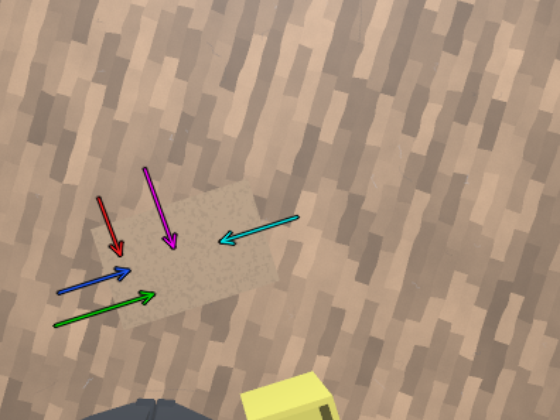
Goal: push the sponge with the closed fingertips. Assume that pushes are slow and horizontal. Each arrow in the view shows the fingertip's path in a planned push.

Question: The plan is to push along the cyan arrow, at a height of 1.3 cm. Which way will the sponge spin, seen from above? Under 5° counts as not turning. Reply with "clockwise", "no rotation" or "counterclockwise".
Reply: no rotation
